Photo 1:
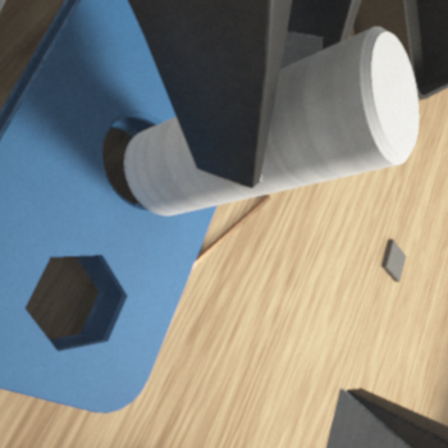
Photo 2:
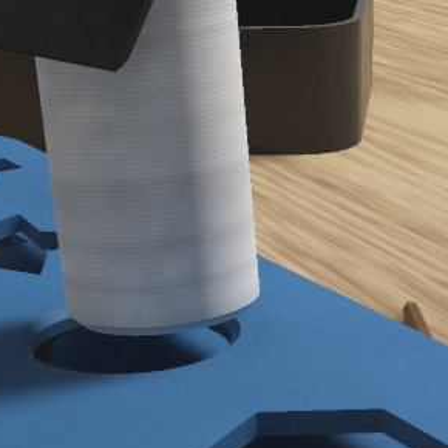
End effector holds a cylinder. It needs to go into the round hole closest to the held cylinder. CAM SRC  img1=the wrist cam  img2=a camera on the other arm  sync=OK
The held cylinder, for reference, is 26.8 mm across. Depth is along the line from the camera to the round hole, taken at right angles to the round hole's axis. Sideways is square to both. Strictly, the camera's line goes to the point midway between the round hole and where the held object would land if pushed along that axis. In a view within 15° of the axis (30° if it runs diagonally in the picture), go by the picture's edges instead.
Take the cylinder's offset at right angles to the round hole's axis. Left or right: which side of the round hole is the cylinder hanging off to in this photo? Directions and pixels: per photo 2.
right

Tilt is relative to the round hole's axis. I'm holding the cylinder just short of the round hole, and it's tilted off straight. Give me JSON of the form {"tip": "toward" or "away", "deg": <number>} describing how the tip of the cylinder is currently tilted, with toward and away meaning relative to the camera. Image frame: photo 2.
{"tip": "toward", "deg": 4}

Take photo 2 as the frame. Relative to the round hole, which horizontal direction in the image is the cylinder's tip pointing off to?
Right

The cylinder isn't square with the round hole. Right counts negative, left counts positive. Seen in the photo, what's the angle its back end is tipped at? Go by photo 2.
3°

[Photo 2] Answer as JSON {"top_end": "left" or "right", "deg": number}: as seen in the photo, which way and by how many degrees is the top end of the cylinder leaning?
{"top_end": "left", "deg": 3}
